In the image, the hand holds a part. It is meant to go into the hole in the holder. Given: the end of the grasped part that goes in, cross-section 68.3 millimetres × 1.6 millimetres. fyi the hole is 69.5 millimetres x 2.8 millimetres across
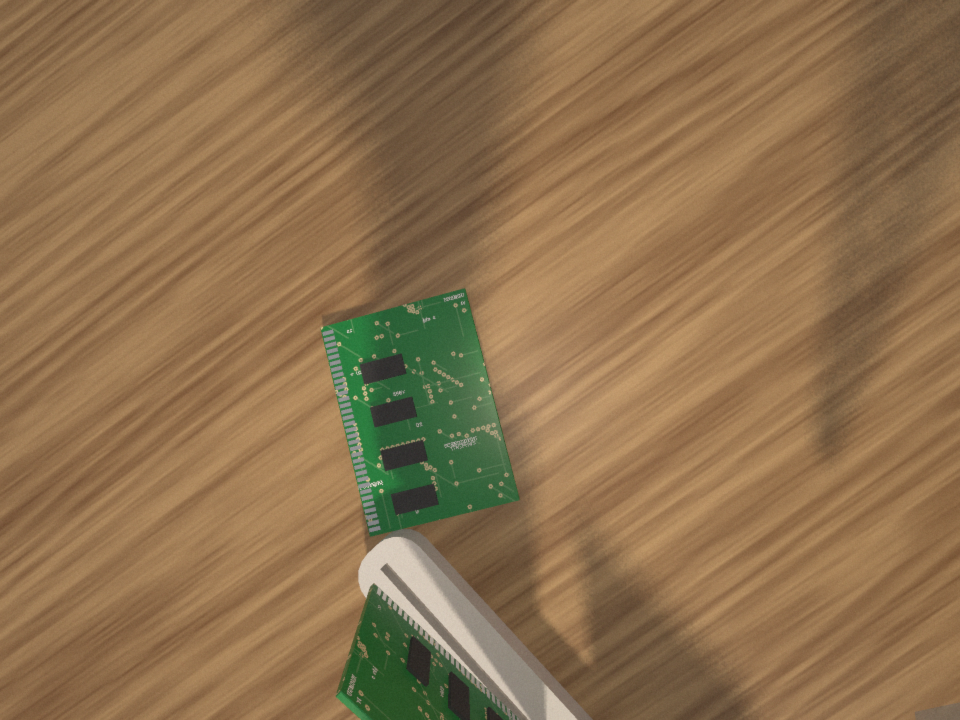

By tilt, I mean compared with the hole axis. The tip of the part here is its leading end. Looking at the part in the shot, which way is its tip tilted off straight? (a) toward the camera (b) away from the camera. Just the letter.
a
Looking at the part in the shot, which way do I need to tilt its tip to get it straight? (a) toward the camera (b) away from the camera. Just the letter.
b
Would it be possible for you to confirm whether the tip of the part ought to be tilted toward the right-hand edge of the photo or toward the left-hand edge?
It ought to be tilted toward the right-hand edge.
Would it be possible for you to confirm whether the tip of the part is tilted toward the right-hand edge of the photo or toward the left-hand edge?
It is tilted toward the left-hand edge.
